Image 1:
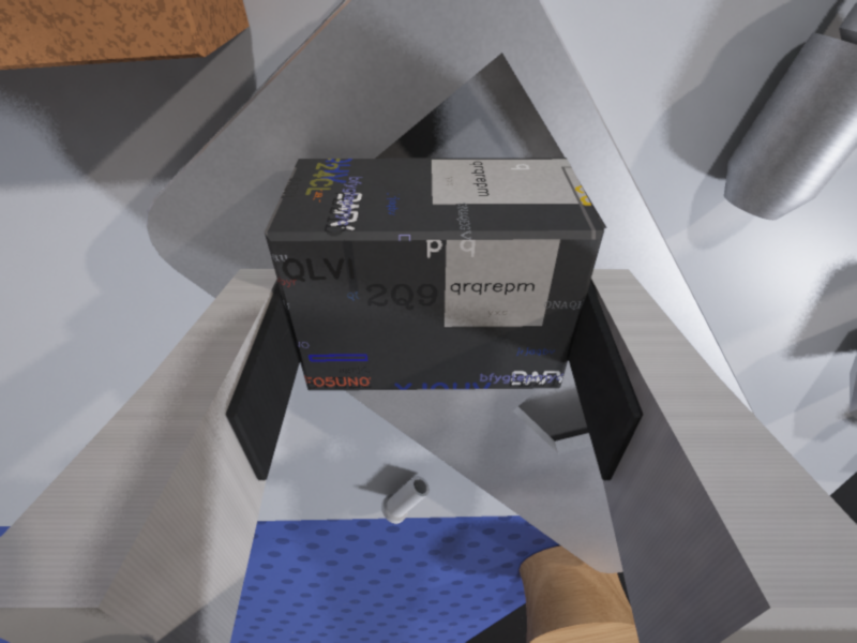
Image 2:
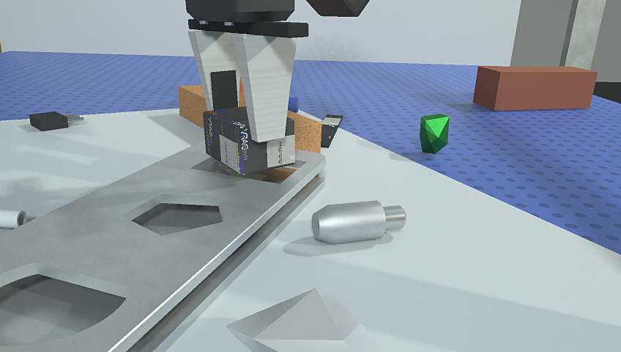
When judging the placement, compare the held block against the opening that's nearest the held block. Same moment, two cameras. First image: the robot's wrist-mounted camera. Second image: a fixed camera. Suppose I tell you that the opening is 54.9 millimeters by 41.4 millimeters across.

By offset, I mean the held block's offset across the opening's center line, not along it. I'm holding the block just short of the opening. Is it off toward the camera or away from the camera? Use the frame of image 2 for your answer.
It's off away from the camera.
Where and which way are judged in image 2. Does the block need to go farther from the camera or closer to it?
Closer to the camera, by 2.4 mm.
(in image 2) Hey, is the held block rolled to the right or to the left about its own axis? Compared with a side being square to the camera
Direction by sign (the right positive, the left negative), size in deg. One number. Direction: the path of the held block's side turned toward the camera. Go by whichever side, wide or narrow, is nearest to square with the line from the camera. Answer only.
25
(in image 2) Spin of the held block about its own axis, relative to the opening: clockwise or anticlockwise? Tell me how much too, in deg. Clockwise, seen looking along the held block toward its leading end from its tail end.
38 deg clockwise
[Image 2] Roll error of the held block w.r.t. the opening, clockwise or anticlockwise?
Clockwise
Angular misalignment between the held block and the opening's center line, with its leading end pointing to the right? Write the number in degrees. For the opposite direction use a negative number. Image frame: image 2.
3
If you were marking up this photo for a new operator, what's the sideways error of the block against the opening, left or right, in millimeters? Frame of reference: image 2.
Left, 0.7 mm
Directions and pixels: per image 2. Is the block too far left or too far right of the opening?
left
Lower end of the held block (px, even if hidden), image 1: (432, 238)
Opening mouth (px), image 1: (444, 233)
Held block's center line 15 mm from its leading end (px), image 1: (433, 283)
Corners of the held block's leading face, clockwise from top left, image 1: (305, 161), (559, 160), (533, 299), (331, 300)
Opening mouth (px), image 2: (250, 164)
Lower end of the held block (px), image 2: (249, 159)
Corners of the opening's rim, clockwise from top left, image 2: (189, 168), (225, 149), (307, 161), (279, 183)
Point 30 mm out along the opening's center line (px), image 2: (250, 114)
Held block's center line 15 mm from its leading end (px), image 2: (247, 134)
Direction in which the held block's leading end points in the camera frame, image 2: [0.01, 0.94, 0.33]
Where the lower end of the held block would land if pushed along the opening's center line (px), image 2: (249, 163)
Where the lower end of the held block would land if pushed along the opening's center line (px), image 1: (432, 231)
